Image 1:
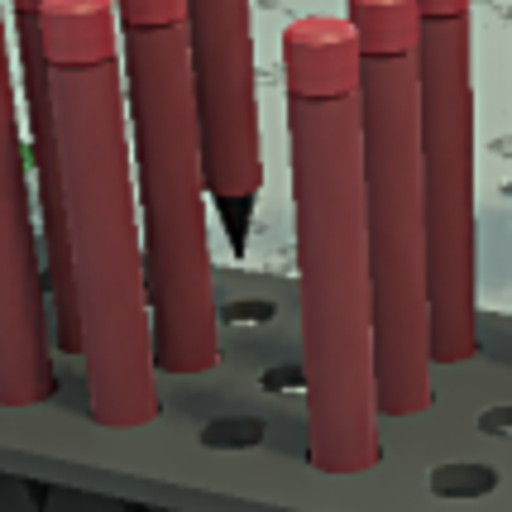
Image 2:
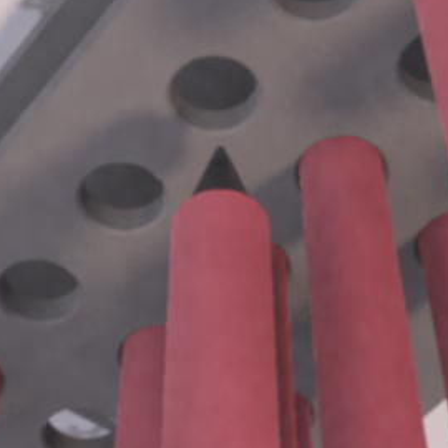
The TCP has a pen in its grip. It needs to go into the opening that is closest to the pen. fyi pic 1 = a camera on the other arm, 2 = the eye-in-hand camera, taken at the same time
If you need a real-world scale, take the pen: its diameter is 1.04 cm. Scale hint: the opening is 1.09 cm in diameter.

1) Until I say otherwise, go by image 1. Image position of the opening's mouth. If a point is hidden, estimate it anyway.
(244, 311)
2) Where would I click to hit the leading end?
(239, 259)
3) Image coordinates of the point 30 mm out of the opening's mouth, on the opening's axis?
(231, 153)
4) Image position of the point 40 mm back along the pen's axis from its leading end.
(220, 38)
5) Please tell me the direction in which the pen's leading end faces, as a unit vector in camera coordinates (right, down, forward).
[0.01, 0.87, 0.49]
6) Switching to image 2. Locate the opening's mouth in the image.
(214, 96)
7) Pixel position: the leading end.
(220, 149)
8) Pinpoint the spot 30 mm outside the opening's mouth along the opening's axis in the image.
(213, 260)
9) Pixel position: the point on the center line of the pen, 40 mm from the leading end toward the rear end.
(220, 412)
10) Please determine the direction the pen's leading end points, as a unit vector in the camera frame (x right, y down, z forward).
[0.00, -0.54, 0.84]
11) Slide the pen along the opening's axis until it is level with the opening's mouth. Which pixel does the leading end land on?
(220, 98)
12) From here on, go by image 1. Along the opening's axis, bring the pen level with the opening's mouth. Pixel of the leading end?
(244, 313)
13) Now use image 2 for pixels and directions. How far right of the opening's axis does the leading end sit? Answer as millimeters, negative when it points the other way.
0.7
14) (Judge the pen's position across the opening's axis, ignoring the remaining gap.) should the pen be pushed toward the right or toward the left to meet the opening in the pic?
toward the left
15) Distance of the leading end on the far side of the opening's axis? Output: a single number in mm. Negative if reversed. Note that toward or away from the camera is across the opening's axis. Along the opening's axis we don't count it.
0.2
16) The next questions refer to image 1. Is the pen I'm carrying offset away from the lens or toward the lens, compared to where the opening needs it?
It's offset toward the lens.
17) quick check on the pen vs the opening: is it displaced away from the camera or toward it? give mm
toward the camera, 0.7 mm
